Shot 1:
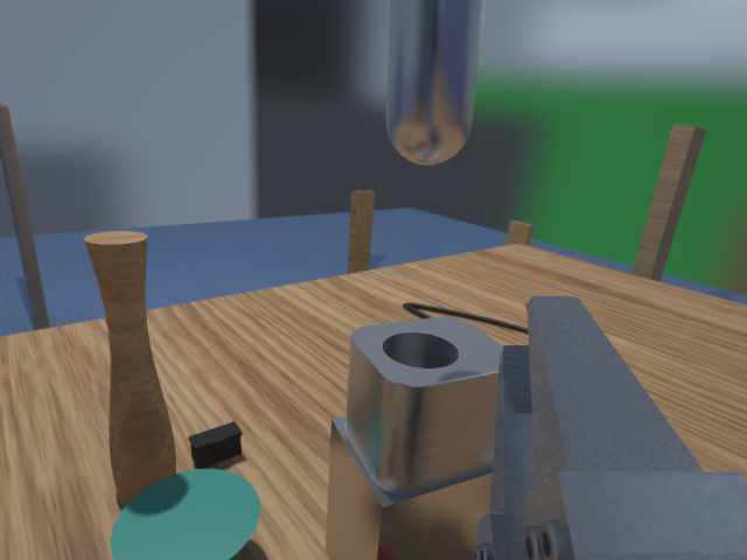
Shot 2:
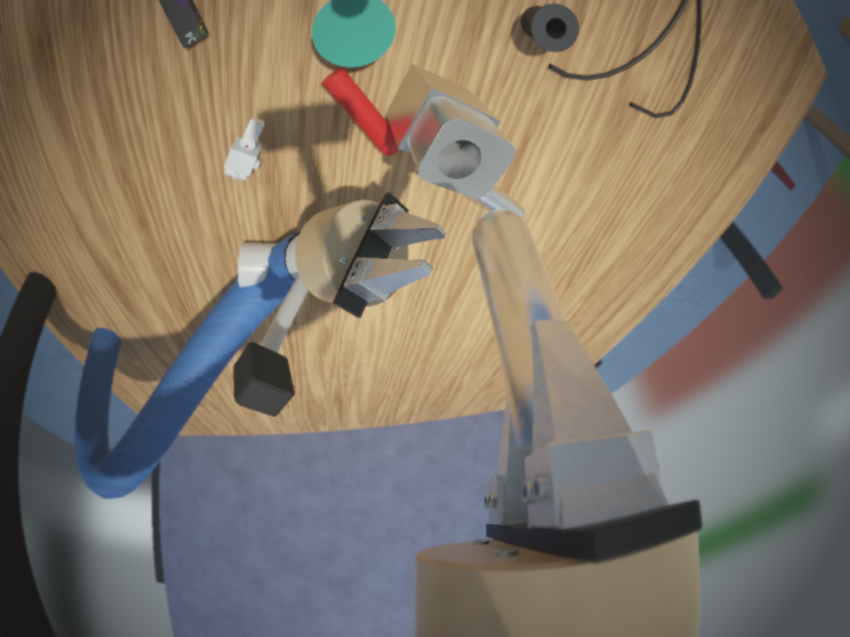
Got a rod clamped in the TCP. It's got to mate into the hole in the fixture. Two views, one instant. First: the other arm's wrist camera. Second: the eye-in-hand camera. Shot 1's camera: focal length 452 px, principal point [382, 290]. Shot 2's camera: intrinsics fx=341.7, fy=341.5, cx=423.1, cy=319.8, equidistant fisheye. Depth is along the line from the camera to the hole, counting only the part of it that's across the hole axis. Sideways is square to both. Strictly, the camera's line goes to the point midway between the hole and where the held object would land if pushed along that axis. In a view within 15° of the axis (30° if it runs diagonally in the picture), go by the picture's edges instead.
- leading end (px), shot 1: [425, 163]
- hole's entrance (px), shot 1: [420, 349]
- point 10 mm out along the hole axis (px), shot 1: [423, 322]
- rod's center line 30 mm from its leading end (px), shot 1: [433, 50]
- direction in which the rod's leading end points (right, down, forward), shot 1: [-0.03, 0.90, 0.44]
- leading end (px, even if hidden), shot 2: [494, 219]
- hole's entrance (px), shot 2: [459, 160]
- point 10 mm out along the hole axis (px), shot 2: [464, 168]
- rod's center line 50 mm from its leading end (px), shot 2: [525, 315]
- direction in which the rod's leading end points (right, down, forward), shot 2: [-0.09, -0.84, 0.54]
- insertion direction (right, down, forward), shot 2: [-0.20, -0.81, 0.55]
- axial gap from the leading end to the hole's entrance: 61.2 mm
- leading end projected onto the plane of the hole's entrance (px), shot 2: [456, 153]
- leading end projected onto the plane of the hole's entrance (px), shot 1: [405, 346]
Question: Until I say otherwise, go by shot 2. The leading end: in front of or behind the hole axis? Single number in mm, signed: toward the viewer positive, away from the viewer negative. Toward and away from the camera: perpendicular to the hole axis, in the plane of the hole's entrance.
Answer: 5.1
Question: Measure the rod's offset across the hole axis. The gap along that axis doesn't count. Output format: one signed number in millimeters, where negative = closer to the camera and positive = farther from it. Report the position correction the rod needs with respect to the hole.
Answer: 5.1
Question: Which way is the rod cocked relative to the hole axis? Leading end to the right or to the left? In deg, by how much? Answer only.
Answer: right, 6 deg
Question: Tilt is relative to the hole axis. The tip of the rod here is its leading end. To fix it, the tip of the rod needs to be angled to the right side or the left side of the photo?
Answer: It needs to be angled to the left side.
